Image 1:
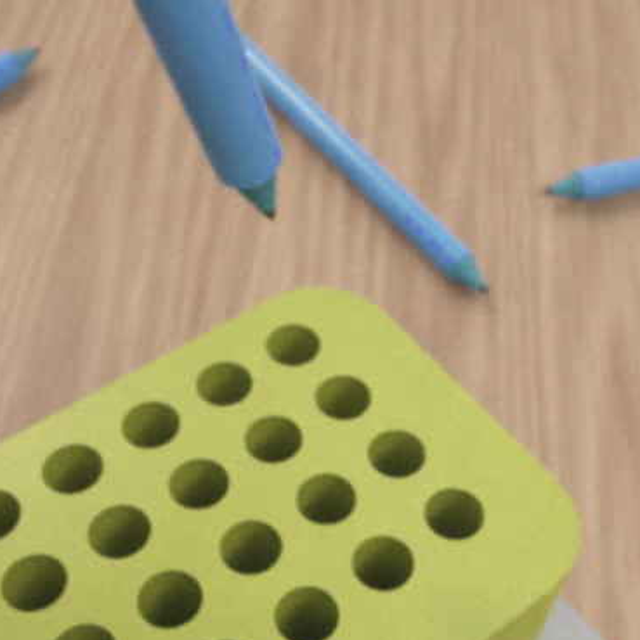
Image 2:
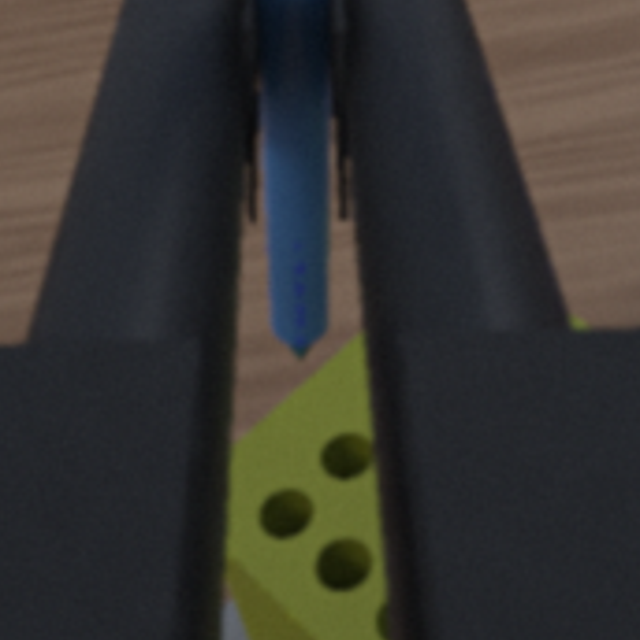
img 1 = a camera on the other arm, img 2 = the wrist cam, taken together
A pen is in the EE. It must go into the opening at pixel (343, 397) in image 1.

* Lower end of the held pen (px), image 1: (271, 217)
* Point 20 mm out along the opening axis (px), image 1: (345, 296)
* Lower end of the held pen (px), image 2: (300, 358)
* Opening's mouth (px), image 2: (347, 455)
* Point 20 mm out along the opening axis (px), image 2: (320, 362)
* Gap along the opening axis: 31 mm
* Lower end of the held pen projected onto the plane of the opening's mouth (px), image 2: (344, 508)
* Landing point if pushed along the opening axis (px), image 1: (283, 389)

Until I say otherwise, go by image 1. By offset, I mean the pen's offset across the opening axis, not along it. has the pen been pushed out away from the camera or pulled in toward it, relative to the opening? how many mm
pushed out away from the camera, 2 mm

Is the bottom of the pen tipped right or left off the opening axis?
Right

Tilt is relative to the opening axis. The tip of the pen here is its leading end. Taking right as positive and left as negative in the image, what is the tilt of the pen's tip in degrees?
12°

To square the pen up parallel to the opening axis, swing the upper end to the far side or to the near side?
Far side

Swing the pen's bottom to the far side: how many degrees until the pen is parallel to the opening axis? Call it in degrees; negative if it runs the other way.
-9
